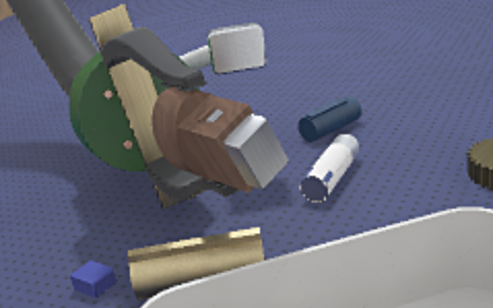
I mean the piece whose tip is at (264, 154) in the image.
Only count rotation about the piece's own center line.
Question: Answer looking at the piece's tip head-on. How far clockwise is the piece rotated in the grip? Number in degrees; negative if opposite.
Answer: -18
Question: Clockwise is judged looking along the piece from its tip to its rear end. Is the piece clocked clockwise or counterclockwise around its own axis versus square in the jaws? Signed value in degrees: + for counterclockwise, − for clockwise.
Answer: 18
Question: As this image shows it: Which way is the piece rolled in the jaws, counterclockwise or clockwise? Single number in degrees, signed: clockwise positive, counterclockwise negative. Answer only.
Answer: -18
